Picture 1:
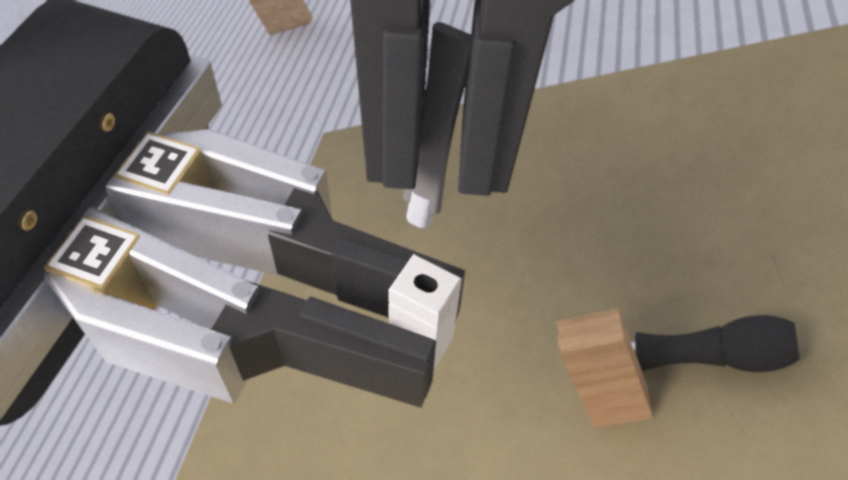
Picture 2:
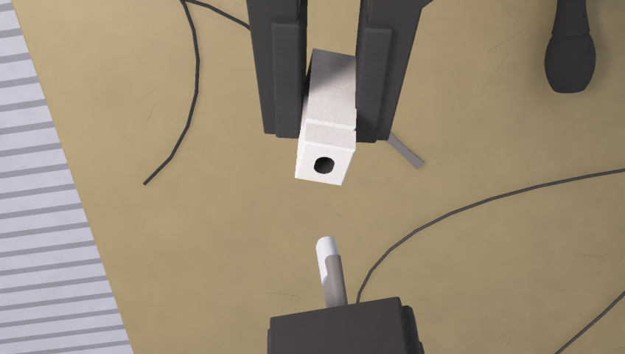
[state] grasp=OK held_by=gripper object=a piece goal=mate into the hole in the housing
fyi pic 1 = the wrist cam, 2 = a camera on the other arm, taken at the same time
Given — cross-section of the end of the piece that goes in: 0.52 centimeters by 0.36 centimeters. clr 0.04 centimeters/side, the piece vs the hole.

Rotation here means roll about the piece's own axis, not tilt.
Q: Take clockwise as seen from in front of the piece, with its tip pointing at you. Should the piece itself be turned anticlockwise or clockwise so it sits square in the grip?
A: clockwise
